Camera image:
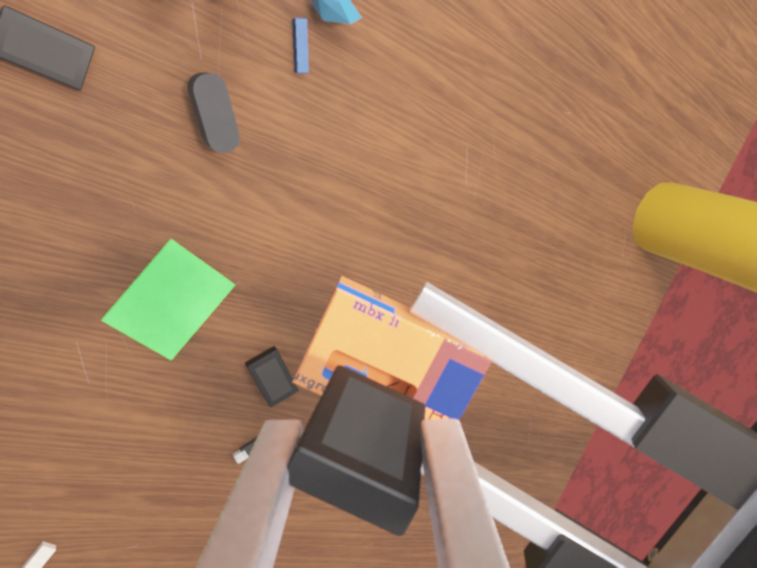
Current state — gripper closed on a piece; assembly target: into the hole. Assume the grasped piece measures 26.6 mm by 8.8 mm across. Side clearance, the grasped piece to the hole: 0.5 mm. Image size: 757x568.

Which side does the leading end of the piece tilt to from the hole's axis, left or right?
Right
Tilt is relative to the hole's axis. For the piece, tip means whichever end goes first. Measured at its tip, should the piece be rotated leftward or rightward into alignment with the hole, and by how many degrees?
Leftward, 5°
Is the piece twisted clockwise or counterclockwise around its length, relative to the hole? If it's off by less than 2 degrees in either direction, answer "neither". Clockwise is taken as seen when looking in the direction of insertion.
neither
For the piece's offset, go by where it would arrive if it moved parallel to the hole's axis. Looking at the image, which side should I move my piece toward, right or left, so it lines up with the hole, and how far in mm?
Left, 2.2 mm
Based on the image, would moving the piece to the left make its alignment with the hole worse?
No
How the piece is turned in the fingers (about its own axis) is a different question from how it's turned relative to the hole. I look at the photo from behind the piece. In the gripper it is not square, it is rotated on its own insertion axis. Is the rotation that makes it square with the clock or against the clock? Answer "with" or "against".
against
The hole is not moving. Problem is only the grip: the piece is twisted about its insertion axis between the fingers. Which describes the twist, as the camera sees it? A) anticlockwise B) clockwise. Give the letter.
B
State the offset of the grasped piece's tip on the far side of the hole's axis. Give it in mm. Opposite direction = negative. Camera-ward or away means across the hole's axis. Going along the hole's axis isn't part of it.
-1.0
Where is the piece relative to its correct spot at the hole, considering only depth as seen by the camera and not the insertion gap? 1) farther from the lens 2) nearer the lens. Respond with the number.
2
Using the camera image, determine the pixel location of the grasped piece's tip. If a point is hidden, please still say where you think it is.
(376, 396)
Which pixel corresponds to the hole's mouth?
(369, 381)
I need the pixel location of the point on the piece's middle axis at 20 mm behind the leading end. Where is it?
(366, 432)
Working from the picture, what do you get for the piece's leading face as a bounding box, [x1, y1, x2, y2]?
[327, 364, 424, 428]
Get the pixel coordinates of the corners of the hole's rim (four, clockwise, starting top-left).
(333, 347), (419, 387), (404, 414), (319, 376)
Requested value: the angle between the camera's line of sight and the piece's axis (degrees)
25
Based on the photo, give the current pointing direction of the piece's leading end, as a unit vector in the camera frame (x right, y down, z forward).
[0.11, -0.23, 0.97]
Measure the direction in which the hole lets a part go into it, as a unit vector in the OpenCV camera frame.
[0.03, -0.23, 0.97]
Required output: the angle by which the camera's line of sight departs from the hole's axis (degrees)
23
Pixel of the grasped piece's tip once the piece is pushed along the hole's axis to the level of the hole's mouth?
(377, 379)
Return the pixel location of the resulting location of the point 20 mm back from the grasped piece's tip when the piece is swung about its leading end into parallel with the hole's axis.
(373, 433)
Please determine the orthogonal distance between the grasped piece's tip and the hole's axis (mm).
2.5
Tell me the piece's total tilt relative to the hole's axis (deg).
5
